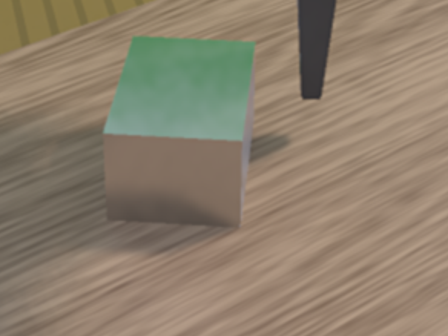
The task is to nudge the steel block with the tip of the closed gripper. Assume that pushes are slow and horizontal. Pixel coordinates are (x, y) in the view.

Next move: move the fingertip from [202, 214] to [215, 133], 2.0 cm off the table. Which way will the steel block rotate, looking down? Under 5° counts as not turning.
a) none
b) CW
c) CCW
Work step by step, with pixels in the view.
In the view, it goes mostly up.
The center of mass is at [184, 127]. Projected to the push's height, it's at [184, 106].
The push's line passes right of the center of mass.
Pushing up, right of the center of mass, turns it counterclockwise.
Answer: c
